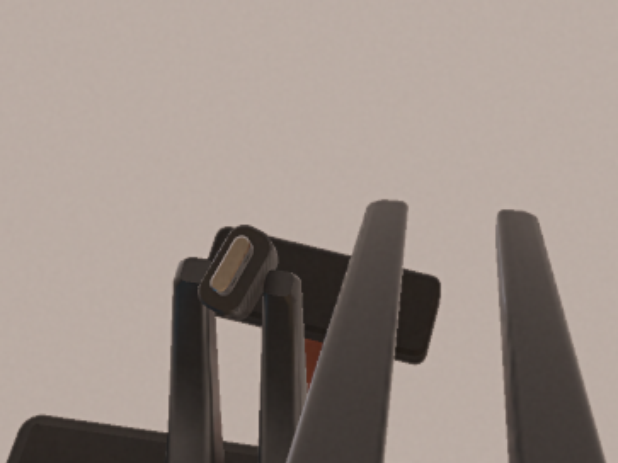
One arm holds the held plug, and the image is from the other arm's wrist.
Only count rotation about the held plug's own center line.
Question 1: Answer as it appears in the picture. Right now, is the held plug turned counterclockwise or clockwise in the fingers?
clockwise
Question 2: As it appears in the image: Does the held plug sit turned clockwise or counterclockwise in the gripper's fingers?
clockwise
